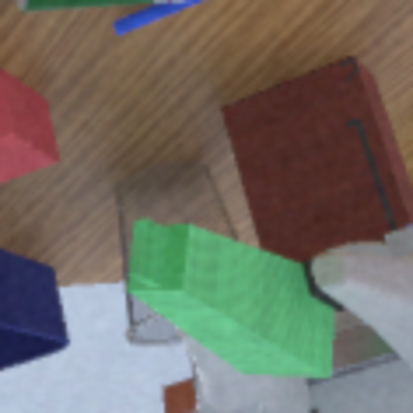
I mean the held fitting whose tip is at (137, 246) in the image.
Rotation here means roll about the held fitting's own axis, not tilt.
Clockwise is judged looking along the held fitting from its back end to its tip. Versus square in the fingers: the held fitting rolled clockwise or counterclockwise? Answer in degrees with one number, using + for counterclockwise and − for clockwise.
18.2

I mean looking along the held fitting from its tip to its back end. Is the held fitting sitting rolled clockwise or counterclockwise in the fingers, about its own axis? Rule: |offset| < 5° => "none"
clockwise

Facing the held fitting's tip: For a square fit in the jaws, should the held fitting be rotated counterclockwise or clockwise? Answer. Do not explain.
counterclockwise

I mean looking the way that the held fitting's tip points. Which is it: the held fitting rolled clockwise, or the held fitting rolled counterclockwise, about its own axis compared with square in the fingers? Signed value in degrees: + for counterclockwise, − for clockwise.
18.2
